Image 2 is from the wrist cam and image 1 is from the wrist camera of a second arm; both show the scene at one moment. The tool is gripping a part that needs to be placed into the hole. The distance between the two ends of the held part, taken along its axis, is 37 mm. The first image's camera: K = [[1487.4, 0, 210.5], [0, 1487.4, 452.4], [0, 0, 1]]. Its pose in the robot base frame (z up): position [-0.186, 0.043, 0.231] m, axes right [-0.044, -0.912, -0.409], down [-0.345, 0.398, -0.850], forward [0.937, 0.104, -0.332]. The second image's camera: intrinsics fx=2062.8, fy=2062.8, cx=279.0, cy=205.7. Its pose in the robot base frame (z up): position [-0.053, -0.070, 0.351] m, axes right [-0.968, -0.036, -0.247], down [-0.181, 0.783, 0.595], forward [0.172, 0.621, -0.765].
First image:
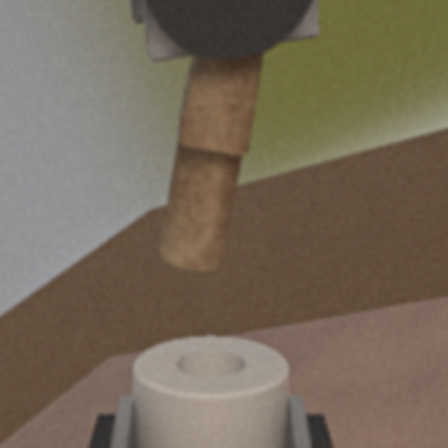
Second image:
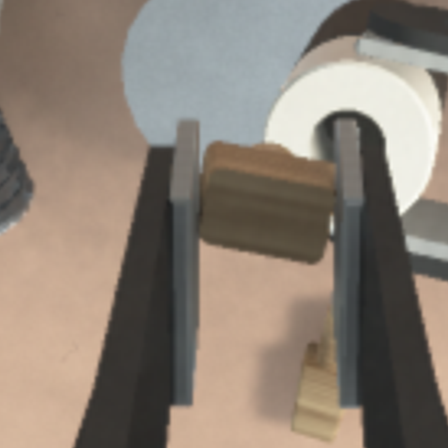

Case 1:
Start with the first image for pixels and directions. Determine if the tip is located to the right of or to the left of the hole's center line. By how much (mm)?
Left, 2.3 mm
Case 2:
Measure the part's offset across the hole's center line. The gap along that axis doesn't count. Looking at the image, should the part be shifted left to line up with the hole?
No
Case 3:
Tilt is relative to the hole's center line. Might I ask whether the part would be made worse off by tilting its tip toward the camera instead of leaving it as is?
No
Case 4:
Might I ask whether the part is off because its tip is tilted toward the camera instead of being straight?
No
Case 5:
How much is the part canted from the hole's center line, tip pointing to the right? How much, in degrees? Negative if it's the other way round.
-10
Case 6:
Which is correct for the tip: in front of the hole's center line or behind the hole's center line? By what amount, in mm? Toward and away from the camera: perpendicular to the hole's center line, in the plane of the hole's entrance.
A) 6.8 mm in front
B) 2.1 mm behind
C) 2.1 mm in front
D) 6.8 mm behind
D
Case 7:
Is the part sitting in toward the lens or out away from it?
out
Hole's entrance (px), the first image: [210, 363]
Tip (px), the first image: [190, 257]
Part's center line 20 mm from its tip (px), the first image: [220, 90]
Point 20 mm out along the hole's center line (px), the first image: [210, 194]
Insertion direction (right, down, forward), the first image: [0.00, 0.90, 0.44]
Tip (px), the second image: [267, 179]
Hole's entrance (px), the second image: [347, 147]
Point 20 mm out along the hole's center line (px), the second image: [330, 193]
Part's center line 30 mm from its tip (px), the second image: [266, 207]
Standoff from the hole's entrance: 10.5 mm
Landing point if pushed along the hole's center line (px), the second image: [279, 156]
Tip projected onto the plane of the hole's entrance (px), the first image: [190, 341]
